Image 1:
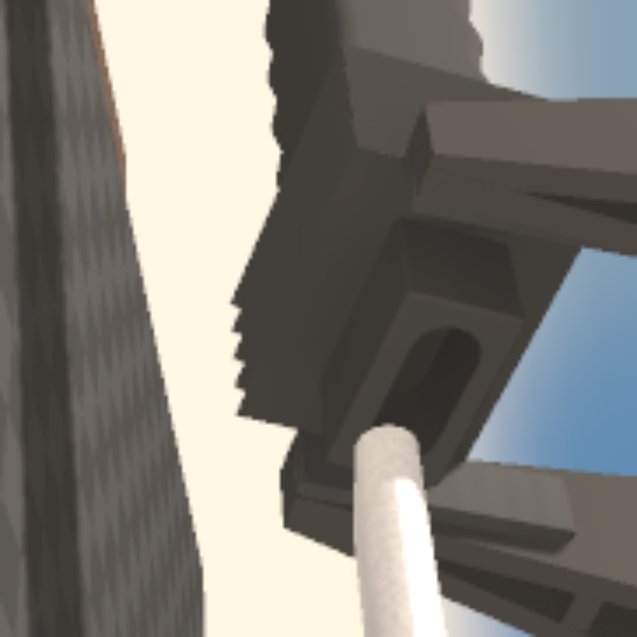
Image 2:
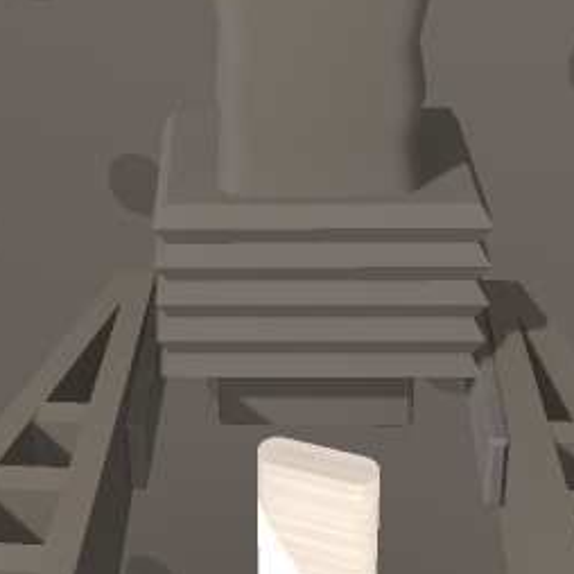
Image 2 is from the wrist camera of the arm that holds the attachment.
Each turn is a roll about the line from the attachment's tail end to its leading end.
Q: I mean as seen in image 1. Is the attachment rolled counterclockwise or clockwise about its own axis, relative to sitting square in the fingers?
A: Clockwise

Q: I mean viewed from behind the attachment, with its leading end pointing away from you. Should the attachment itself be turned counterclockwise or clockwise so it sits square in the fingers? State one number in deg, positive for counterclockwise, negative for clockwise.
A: -3.2
